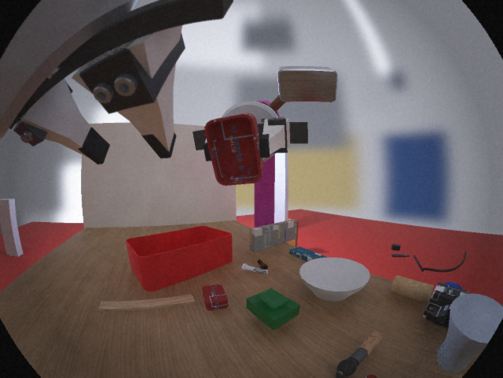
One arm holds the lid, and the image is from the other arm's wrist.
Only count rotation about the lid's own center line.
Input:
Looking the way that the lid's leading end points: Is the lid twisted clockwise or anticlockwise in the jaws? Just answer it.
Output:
clockwise
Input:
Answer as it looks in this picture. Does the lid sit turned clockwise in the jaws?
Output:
no
